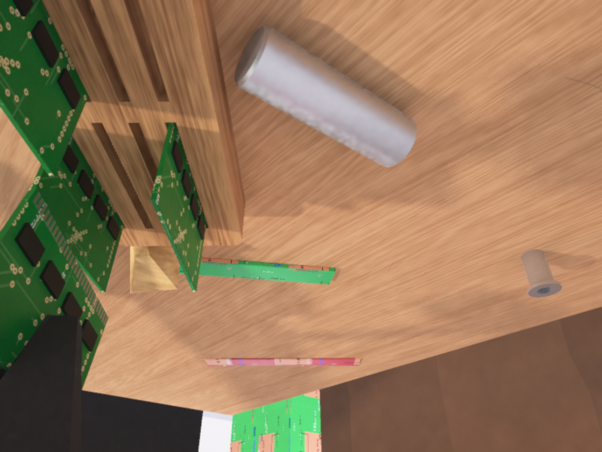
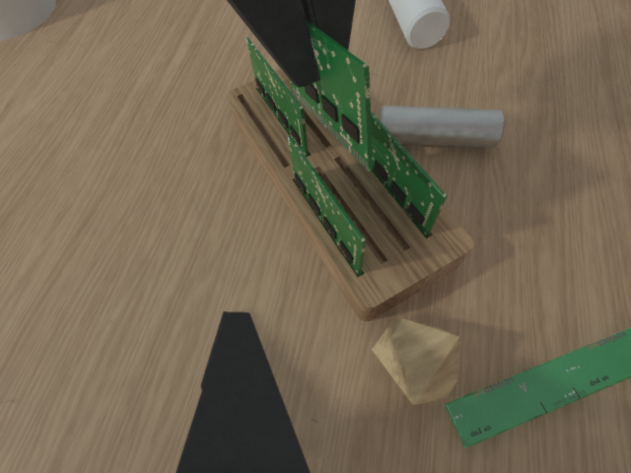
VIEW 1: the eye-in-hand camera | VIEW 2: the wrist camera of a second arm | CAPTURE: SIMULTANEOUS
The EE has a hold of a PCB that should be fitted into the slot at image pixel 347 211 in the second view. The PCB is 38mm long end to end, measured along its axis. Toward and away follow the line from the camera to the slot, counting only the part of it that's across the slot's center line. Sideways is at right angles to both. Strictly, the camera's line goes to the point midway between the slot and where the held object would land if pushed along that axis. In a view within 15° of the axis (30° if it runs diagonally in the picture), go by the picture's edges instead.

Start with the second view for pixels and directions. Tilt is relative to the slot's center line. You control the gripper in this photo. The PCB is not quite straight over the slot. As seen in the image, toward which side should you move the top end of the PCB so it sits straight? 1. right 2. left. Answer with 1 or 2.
1

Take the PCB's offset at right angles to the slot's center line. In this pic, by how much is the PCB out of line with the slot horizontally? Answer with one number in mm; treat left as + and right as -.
+8 mm

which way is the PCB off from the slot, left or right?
left

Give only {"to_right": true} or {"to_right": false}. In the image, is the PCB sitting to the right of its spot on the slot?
{"to_right": false}

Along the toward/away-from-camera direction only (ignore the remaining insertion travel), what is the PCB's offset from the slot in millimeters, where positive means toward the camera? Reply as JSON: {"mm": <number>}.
{"mm": -12}

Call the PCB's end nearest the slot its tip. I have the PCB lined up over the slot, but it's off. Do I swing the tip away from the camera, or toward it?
Away from the camera.

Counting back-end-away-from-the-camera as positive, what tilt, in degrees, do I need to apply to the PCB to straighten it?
-9 degrees
